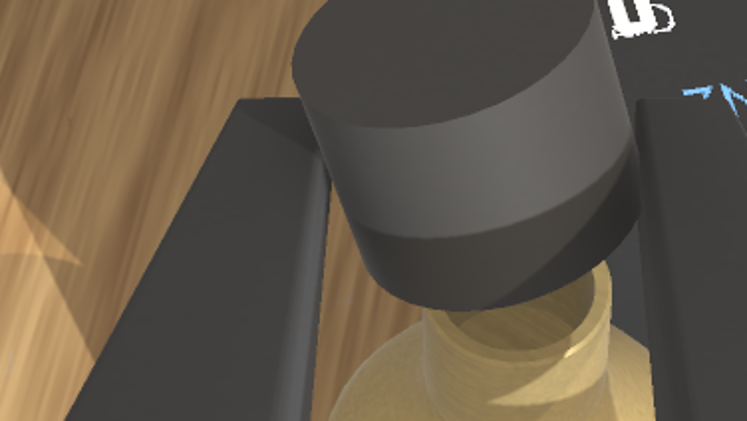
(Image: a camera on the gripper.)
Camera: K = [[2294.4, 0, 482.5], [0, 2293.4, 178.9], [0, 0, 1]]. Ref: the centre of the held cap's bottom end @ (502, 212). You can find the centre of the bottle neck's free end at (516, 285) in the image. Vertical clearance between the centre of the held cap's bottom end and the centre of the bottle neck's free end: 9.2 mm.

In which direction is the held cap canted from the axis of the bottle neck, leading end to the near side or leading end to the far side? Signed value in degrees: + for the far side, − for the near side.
-13

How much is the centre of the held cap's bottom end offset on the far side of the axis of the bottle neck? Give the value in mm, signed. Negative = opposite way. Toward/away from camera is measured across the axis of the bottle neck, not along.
-0.7

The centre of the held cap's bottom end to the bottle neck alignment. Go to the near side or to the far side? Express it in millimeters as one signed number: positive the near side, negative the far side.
-0.7

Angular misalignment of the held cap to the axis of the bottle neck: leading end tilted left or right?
Right

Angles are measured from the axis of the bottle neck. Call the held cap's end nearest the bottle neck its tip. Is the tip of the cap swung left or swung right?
It's swung right.
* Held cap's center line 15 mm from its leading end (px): (442, 31)
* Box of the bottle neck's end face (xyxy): [421, 209, 612, 365]
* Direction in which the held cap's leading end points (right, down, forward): [0.25, 0.76, 0.60]
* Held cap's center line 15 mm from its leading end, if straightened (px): (503, 63)
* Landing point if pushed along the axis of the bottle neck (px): (501, 293)
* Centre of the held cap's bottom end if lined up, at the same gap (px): (518, 205)
